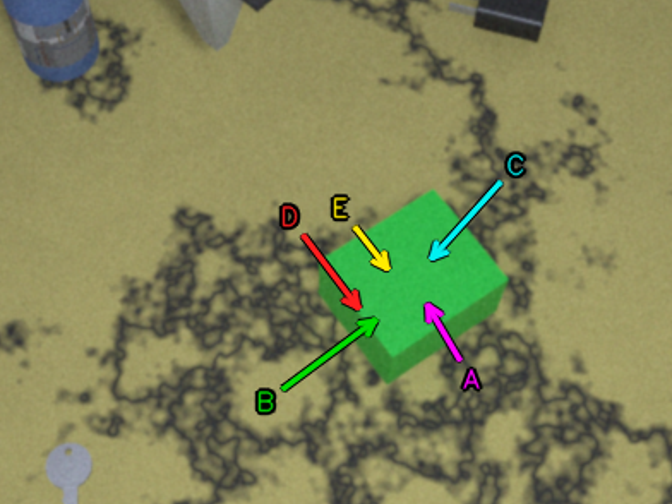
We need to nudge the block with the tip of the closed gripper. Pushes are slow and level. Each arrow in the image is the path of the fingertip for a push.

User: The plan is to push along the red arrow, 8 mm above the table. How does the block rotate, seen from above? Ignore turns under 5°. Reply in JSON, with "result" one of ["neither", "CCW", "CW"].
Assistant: {"result": "CCW"}
